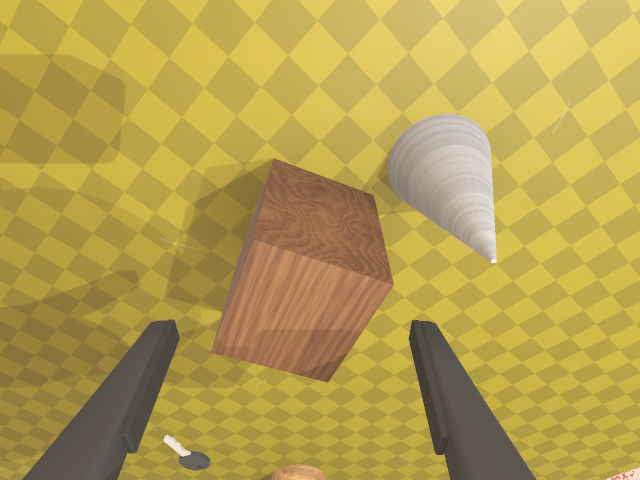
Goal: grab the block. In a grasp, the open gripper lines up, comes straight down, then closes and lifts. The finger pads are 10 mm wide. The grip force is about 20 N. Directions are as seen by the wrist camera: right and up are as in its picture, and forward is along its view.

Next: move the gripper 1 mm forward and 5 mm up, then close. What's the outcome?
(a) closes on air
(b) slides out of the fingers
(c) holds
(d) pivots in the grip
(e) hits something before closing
c

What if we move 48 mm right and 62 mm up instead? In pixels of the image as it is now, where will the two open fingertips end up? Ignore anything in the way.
(311, 154) and (543, 154)

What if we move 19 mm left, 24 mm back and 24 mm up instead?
(85, 264) and (365, 265)
